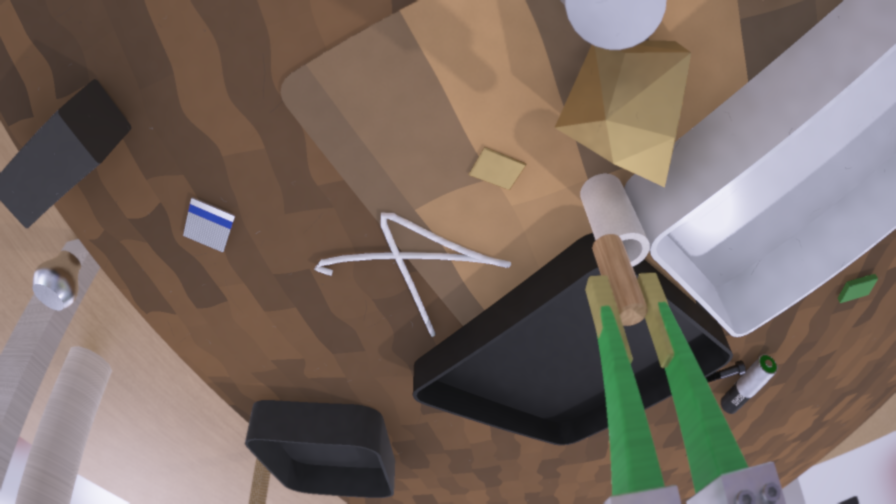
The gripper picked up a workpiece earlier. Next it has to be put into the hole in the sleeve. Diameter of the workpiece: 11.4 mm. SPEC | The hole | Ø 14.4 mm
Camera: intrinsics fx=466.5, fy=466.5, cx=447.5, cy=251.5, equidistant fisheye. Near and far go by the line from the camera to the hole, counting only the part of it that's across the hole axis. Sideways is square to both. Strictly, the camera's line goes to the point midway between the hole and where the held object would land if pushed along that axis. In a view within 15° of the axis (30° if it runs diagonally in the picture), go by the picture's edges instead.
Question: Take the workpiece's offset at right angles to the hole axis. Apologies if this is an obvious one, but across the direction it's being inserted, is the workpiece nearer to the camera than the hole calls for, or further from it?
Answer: nearer

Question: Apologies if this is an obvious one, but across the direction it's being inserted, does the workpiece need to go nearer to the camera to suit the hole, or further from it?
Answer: further

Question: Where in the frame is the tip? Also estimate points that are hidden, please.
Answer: [606, 243]

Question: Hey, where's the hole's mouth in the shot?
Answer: [626, 251]

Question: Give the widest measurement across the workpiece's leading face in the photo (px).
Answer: 26 px

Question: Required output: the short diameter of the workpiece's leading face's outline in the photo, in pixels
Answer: 18 px

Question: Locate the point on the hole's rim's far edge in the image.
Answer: [629, 262]

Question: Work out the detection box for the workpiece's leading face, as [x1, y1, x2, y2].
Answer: [594, 234, 619, 253]

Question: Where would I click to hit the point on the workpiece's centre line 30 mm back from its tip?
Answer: [628, 307]

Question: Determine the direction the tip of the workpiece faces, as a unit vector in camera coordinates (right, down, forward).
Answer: [-0.02, -0.70, 0.71]

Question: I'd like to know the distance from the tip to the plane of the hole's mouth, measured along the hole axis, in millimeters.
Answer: 9.9 mm

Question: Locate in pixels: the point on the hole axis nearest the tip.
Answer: [632, 269]

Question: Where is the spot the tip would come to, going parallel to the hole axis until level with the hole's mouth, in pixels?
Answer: [600, 225]

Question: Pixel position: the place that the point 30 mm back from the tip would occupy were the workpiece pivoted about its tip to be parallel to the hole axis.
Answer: [628, 307]
